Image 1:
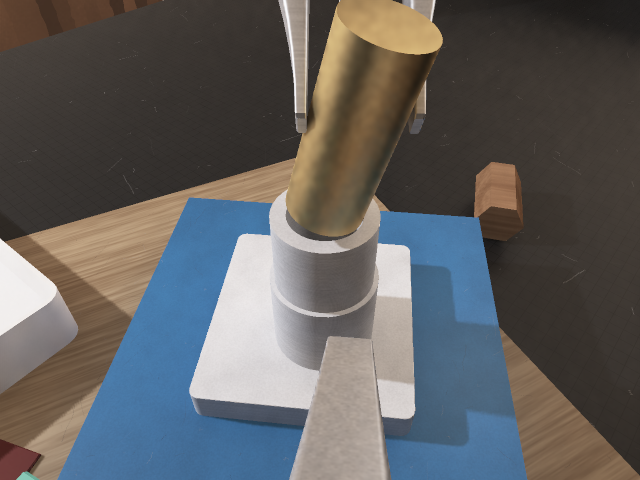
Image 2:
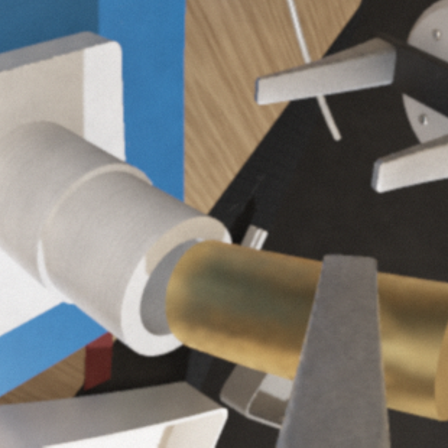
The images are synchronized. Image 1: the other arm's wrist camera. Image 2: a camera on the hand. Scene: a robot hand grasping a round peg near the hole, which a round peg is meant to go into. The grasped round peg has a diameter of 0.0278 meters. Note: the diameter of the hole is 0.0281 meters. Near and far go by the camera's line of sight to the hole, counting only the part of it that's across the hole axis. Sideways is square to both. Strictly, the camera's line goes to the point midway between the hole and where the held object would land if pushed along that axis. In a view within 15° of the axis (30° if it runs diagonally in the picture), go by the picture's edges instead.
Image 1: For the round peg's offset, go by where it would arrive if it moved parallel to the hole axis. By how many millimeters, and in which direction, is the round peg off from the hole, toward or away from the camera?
2.5 mm toward the camera
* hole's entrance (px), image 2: (180, 288)

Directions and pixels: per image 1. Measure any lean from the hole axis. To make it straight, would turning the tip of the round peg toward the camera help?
Yes

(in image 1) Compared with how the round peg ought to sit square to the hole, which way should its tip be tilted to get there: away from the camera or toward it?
Toward it
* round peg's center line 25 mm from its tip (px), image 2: (287, 316)
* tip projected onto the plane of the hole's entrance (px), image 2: (187, 283)
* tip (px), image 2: (204, 293)
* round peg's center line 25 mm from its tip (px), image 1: (344, 150)

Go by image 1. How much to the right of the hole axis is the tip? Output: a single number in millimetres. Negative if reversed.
0.1
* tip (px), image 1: (325, 205)
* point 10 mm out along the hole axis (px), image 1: (325, 191)
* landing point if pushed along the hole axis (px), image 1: (324, 218)

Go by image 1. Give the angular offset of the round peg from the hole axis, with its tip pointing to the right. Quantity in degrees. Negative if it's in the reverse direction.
-14

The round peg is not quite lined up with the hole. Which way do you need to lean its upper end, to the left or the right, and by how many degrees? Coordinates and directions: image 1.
To the left, 14°
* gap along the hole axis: 5.9 mm
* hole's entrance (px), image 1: (324, 213)

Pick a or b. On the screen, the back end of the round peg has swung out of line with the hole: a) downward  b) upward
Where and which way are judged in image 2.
b

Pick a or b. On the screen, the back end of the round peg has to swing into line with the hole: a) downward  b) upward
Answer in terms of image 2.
a
